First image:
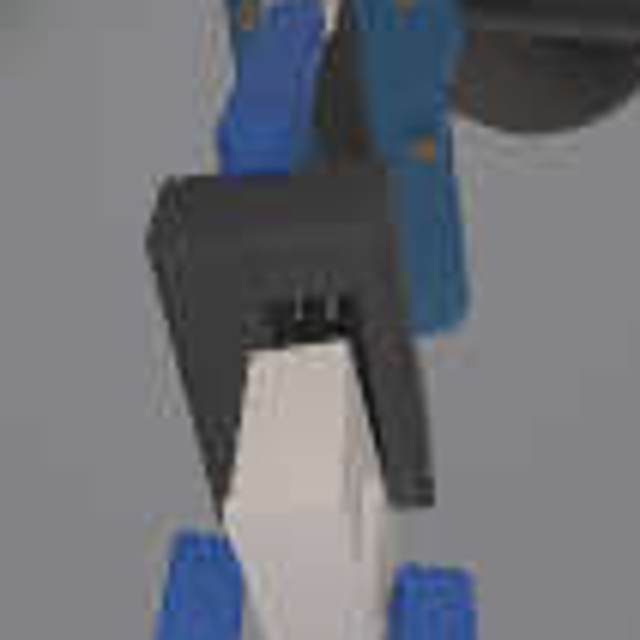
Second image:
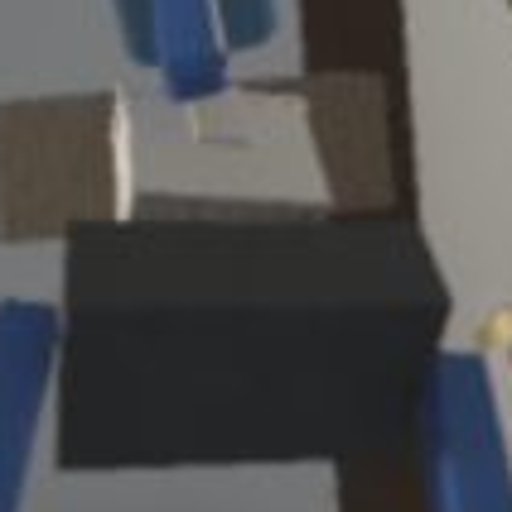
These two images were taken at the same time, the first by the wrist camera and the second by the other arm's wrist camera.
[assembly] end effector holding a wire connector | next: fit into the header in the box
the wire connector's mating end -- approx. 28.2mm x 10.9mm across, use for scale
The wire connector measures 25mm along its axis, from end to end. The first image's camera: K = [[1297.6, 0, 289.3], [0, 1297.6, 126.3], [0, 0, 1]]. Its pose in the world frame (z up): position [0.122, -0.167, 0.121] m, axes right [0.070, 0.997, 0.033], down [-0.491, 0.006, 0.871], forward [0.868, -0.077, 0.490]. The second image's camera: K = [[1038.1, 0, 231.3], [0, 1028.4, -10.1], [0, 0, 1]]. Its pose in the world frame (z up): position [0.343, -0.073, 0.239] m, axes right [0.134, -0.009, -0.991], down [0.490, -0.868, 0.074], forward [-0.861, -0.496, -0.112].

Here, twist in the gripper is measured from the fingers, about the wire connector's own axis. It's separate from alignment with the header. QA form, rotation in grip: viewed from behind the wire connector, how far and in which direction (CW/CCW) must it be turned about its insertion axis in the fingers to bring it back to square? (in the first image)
20° CW
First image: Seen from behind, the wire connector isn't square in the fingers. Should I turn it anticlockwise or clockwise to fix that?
clockwise
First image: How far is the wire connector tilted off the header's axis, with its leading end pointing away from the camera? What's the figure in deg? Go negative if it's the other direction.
1
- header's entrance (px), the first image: (328, 391)
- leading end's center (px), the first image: (325, 440)
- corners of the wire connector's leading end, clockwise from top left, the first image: (251, 351), (347, 338), (394, 523), (305, 533)
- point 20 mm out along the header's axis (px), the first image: (321, 514)
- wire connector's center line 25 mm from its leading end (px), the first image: (315, 615)
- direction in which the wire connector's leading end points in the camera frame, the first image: [0.07, -0.48, 0.87]
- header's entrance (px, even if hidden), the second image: (234, 271)
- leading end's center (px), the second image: (226, 226)
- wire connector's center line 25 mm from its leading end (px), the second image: (207, 119)
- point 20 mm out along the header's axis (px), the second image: (216, 174)
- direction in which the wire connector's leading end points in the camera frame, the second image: [0.12, 0.50, -0.86]
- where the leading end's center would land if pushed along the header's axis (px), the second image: (234, 271)
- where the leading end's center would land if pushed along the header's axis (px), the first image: (328, 391)
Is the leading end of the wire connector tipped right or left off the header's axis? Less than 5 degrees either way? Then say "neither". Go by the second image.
neither
